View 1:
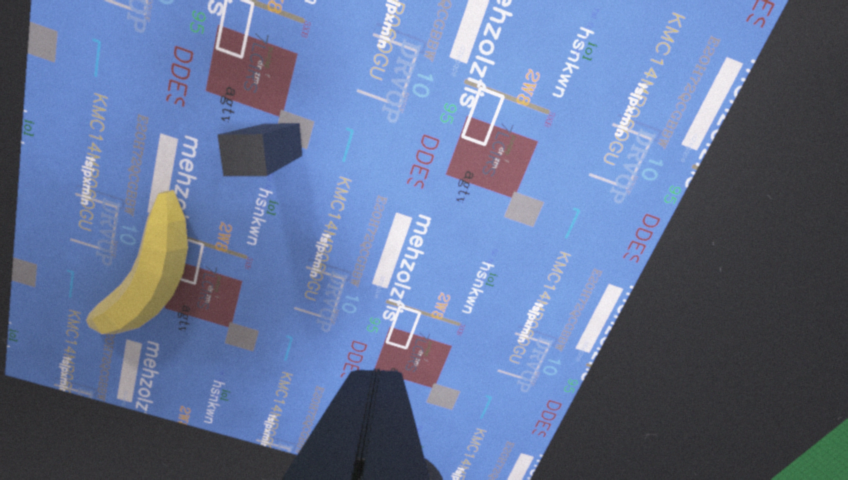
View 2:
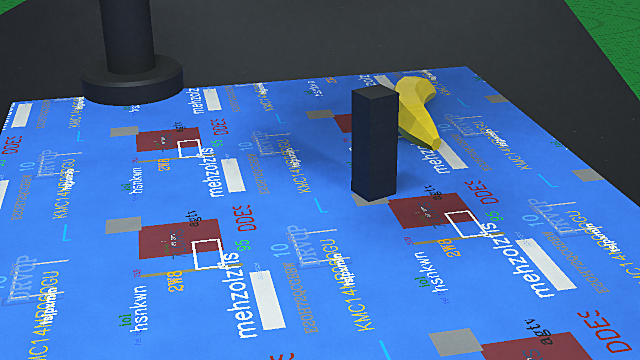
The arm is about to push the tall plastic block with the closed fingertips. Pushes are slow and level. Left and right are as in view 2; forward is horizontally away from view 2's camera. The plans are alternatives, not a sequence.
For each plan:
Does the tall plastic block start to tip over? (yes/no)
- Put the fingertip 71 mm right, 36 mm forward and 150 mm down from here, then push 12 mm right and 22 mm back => yes
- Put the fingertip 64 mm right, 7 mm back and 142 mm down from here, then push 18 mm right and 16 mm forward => yes
